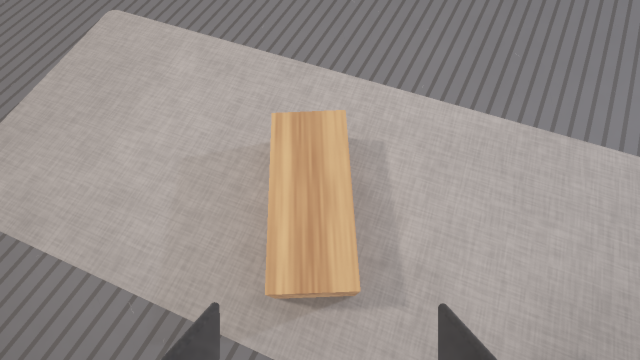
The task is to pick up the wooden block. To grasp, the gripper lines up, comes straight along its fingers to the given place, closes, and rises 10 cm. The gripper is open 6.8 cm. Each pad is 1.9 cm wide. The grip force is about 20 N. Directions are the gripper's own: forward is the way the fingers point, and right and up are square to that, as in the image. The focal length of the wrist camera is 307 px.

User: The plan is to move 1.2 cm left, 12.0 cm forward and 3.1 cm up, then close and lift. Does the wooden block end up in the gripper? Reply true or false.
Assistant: true

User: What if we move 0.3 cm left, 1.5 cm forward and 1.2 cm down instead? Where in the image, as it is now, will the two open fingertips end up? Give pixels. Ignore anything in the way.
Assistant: [228, 343] and [415, 345]

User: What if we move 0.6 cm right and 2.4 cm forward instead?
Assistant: [256, 300] and [430, 301]

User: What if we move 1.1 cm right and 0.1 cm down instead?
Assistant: [255, 335] and [472, 336]

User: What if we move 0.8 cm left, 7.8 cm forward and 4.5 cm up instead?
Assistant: [253, 184] and [373, 183]

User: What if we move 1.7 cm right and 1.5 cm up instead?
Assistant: [274, 284] and [492, 285]

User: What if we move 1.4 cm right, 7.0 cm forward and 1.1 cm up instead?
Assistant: [290, 246] and [416, 246]
